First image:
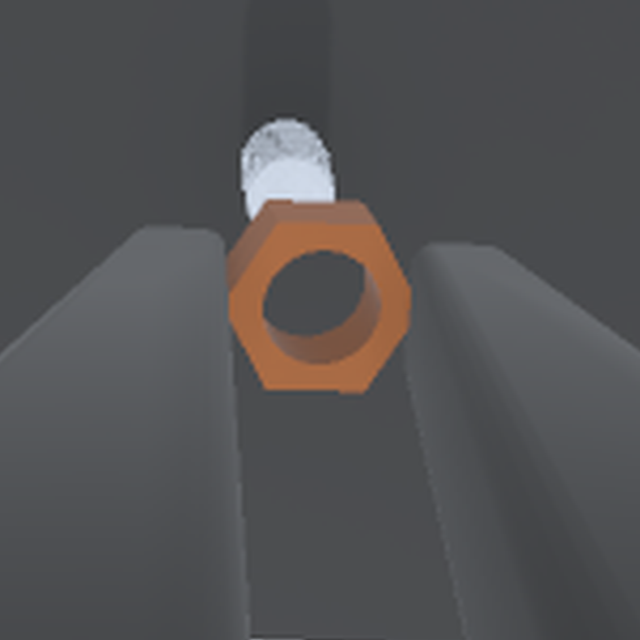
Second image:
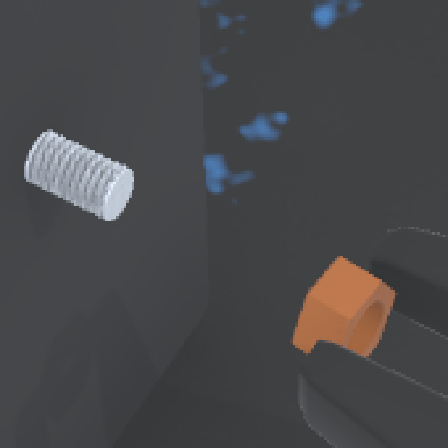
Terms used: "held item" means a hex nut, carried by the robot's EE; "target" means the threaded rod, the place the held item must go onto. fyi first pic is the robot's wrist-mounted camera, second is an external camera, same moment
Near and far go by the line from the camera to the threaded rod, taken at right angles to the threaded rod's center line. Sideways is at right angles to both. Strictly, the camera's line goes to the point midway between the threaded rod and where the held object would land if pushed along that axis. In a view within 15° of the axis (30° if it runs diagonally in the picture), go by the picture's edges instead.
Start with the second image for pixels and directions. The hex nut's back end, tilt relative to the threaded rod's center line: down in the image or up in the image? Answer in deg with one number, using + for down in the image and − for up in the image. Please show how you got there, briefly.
Leading end at x=321, y=303
10 mm back along its center line: x=408, y=357
If it were straight, that would be at x=414, y=349
The difference has a component of 9.8 px down in the image
At about 10.69 px/mm, that's 9.8 / 10.69 = 0.9 mm
Its back end leans asin(0.9 / 10) = 5° that way, so its leading end points up in the image
Answer: 5
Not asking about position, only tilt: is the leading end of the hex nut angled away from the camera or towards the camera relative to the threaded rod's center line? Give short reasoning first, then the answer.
If it were straight, the hex nut would be seen about 74° from end-on
It's seen about 71° from end-on
Its back end leans 74 - 71 = 3° towards the camera, so its leading end points away from the camera
Answer: away
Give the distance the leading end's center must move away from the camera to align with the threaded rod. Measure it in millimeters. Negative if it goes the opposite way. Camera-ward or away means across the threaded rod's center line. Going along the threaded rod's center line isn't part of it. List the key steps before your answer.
The second image: leading end at x=321, y=303, threaded rod at x=120, y=195
The first image: leading end at x=307, y=281, threaded rod at x=290, y=199
Let g be the gap along the axis, d the offset away from the second image's camera, and s the offset downward in the second image
s ≈ 0.8 mm
In the second image it looks 22.2 mm out along the axis: 0.93 g + 0.36 d = 22.2
In the first image it looks 4.7 mm out along the axis: 0.26 g - 0.9 d - 0.35 s = 4.7
Solving: g = 23.4 mm, d = 1.2 mm
Answer: -1.2
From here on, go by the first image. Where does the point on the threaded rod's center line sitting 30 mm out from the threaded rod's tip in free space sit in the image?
x=311, y=341
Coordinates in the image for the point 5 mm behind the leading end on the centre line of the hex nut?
x=321, y=307
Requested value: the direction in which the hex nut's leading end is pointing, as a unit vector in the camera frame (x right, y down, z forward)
[-0.12, -0.27, 0.95]
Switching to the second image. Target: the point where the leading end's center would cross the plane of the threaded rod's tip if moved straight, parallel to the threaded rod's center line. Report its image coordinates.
x=120, y=204
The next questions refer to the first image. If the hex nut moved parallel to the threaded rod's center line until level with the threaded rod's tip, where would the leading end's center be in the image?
x=292, y=178
